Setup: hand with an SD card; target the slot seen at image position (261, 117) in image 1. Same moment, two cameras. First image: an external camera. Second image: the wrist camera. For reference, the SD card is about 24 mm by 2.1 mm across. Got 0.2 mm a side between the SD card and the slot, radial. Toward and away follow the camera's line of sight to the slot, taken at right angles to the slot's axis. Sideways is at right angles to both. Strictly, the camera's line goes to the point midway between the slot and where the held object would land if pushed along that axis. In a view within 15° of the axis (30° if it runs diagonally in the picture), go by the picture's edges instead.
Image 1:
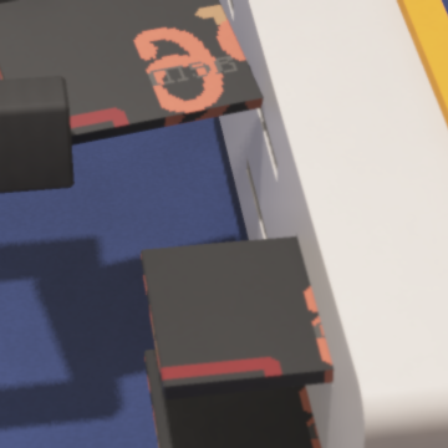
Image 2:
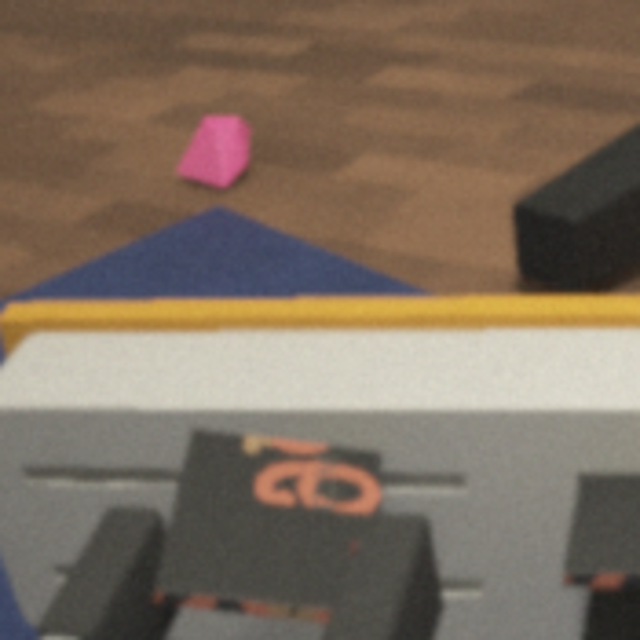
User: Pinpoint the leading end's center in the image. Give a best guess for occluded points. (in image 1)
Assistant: (233, 37)

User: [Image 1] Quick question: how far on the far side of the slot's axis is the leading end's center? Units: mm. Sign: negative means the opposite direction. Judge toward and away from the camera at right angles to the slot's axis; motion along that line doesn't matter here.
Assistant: 4.0

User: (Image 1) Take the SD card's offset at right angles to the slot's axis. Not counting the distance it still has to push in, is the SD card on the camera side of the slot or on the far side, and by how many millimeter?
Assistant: On the far side, 4.0 mm.

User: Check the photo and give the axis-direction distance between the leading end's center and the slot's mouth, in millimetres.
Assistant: 2.5 mm

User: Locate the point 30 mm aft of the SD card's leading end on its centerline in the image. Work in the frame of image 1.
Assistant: (16, 76)

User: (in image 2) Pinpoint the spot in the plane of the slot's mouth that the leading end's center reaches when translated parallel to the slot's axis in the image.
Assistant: (291, 435)

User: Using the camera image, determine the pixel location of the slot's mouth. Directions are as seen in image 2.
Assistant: (372, 481)

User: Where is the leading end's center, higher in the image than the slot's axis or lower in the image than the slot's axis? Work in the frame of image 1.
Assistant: higher

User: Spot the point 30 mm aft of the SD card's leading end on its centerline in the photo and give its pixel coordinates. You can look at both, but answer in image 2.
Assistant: (266, 598)

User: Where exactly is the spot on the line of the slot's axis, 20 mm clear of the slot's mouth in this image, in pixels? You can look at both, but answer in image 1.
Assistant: (113, 128)

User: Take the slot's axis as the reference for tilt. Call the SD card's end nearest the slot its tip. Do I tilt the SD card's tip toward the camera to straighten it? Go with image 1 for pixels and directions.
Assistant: Yes.

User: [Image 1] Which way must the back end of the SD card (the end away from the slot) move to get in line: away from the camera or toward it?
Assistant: Away from the camera

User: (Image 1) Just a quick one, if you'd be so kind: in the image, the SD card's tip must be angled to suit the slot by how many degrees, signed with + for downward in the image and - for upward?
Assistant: +7°

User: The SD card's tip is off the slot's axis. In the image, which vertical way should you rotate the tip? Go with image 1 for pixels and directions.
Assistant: Down

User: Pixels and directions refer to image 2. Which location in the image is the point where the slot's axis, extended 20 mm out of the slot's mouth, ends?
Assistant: (334, 580)

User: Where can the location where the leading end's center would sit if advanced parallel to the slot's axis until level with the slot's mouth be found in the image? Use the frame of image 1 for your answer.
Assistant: (251, 35)

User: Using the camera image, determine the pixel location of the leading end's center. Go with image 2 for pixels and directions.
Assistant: (286, 446)

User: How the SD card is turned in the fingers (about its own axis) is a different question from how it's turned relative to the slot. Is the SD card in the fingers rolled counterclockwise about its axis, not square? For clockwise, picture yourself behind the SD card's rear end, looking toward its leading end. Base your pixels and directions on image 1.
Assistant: no

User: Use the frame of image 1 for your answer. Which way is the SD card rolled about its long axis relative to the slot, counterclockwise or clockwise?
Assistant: clockwise

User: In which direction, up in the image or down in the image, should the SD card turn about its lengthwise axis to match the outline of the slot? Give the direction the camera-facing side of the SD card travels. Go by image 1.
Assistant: up
